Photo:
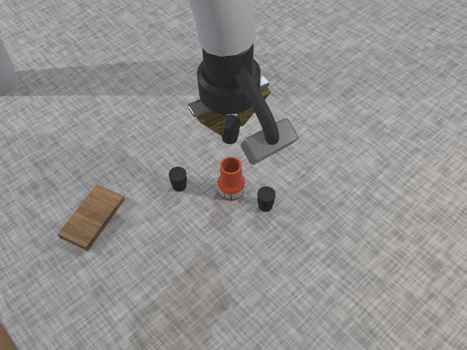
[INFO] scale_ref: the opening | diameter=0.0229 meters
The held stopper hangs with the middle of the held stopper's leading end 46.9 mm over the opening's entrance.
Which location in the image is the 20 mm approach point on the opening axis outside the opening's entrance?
(230, 155)

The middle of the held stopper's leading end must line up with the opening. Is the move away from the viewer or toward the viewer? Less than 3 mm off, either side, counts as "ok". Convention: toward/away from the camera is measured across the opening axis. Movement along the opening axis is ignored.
toward

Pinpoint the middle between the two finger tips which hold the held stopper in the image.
(230, 128)

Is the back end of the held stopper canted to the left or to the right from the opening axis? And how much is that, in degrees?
2 degrees right

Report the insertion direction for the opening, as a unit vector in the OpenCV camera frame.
[0.00, 0.58, 0.81]

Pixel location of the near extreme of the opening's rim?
(231, 172)

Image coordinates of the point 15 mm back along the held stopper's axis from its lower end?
(230, 129)

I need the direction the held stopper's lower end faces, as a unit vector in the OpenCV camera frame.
[-0.03, 0.62, 0.79]

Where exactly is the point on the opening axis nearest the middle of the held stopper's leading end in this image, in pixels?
(230, 141)

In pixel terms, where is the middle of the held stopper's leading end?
(229, 138)

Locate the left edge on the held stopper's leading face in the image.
(222, 138)

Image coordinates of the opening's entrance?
(230, 165)
